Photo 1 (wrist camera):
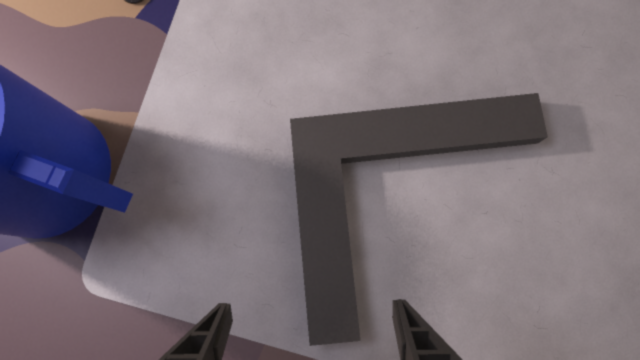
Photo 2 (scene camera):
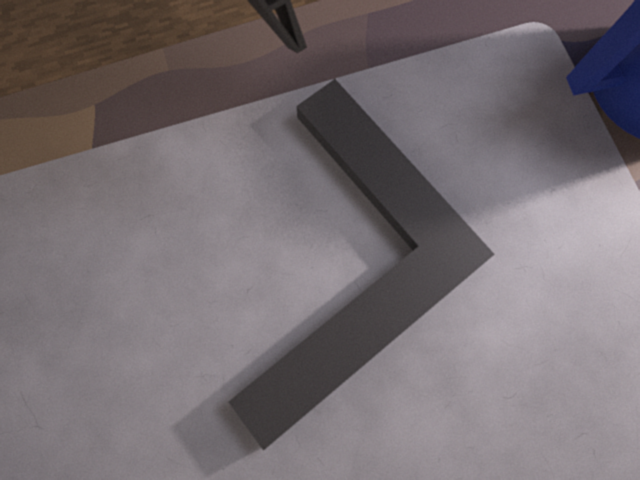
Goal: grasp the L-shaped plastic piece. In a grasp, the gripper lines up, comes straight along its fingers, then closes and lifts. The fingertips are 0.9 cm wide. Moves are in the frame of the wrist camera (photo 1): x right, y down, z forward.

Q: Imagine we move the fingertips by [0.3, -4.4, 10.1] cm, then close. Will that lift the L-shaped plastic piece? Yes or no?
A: Yes

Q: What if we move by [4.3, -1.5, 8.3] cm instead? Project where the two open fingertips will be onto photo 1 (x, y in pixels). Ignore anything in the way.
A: [335, 243] and [444, 240]

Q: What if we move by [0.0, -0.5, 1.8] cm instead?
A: [240, 288] and [385, 285]

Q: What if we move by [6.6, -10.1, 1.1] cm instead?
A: [399, 54] and [551, 48]

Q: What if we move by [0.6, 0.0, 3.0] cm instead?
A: [258, 292] and [395, 289]
